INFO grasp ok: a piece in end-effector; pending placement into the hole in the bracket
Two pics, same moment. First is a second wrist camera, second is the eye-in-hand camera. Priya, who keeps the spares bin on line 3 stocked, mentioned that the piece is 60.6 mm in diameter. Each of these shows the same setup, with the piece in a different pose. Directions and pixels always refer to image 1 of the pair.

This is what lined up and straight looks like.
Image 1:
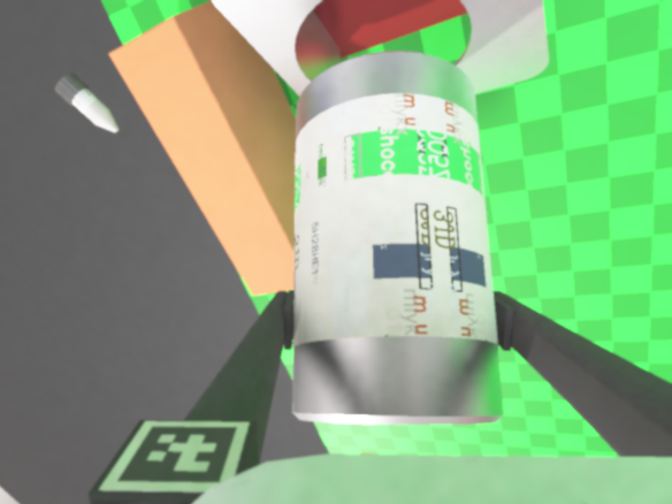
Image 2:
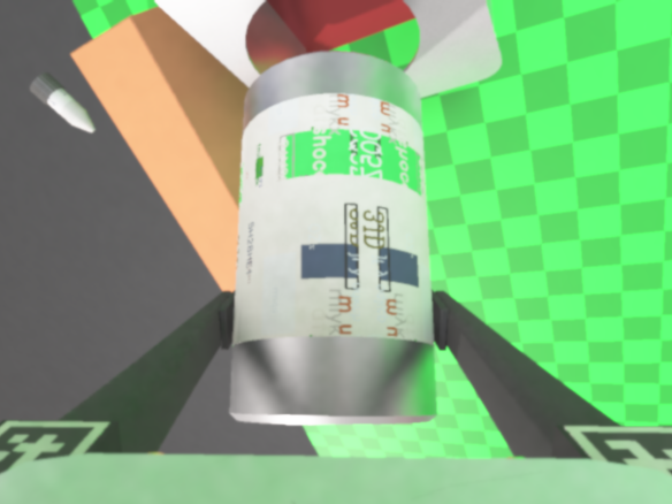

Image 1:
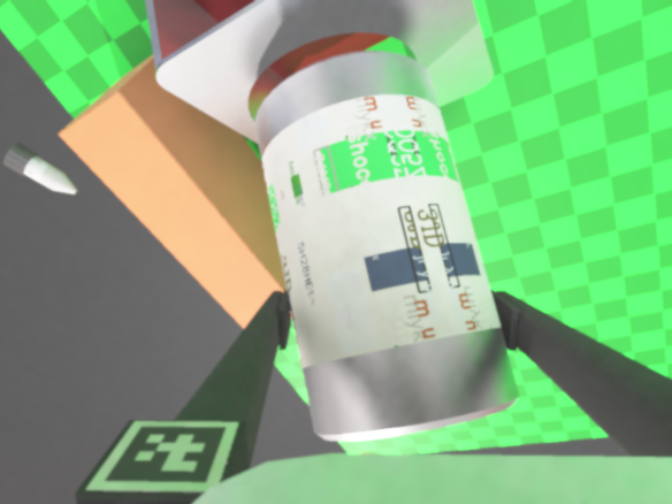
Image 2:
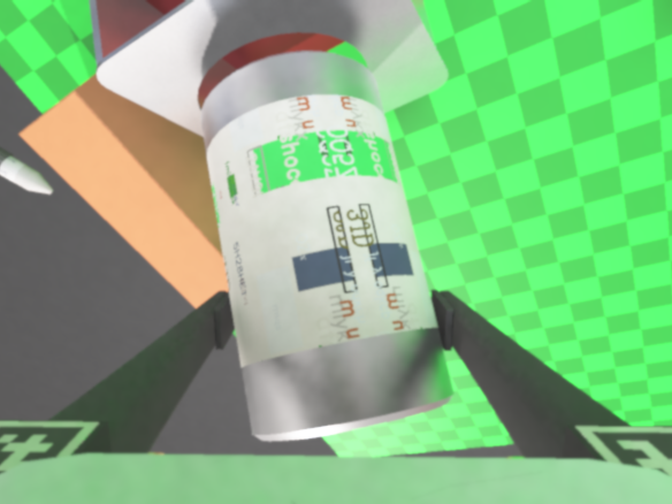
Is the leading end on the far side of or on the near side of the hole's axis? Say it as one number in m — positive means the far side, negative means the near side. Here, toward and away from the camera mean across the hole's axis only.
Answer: -0.0084
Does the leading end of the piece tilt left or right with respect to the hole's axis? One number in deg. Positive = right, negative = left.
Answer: 0
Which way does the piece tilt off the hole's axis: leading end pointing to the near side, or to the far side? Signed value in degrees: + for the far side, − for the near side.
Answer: 0
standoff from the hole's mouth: 0.0108 m

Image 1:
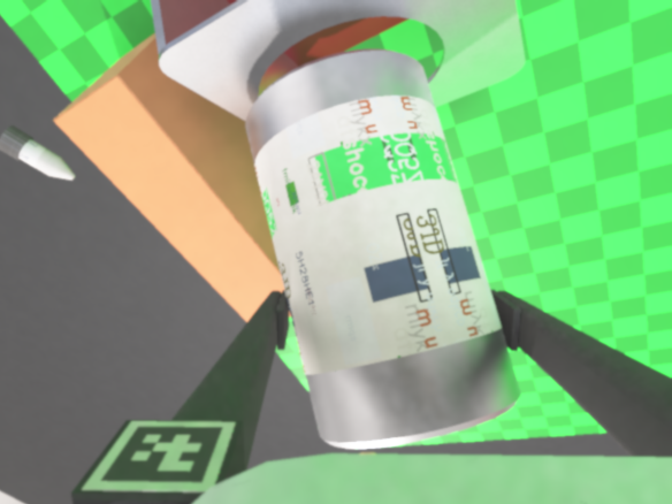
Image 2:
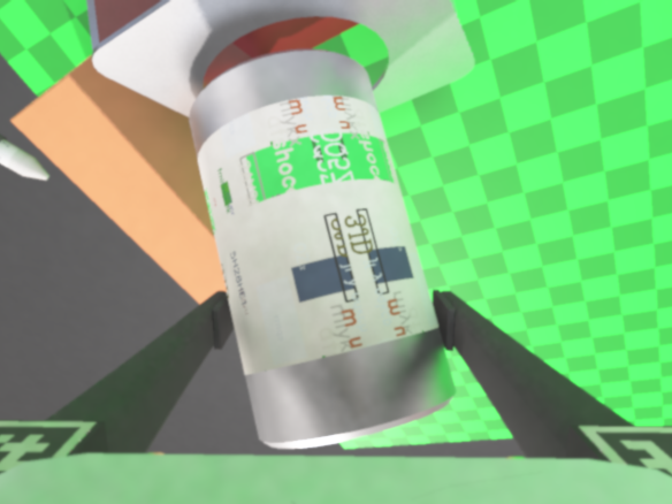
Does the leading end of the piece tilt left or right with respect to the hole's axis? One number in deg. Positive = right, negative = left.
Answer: -3
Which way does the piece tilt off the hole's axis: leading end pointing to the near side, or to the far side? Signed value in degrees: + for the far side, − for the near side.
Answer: -2
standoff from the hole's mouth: 0.0063 m
